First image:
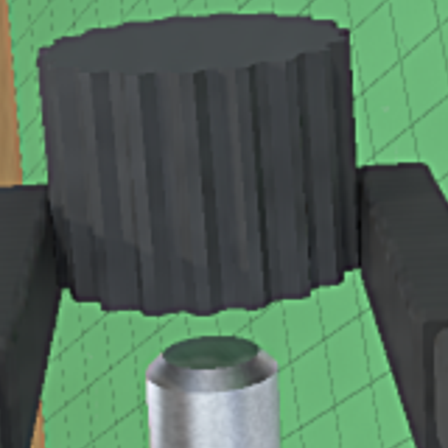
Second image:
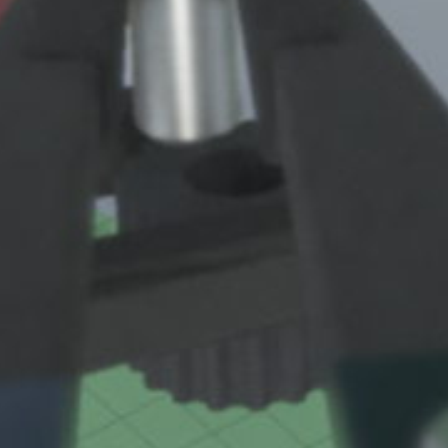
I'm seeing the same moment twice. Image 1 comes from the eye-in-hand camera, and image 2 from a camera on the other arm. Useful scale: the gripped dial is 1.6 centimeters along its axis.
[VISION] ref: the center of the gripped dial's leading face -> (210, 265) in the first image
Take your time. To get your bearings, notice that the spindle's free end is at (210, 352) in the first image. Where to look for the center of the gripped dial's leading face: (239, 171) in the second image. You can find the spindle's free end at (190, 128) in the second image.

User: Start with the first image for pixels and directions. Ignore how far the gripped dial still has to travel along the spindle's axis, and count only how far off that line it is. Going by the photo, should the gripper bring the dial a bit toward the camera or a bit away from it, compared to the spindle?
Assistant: A bit toward the camera, 4.0 mm.
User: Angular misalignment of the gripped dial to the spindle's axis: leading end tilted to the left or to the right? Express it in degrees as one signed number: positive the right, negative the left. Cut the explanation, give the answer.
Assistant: +1
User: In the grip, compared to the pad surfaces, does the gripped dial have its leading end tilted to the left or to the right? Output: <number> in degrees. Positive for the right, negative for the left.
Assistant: +1
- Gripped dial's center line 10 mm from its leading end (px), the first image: (200, 123)
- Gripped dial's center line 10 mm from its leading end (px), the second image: (245, 280)
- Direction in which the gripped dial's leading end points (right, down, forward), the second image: [-0.04, -0.97, -0.23]
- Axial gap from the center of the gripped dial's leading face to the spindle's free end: 4.8 mm
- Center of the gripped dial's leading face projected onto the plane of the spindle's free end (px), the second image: (236, 119)
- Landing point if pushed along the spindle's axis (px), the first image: (214, 331)
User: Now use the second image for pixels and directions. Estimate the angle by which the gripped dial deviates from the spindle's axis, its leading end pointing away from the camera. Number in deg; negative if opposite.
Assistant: +1
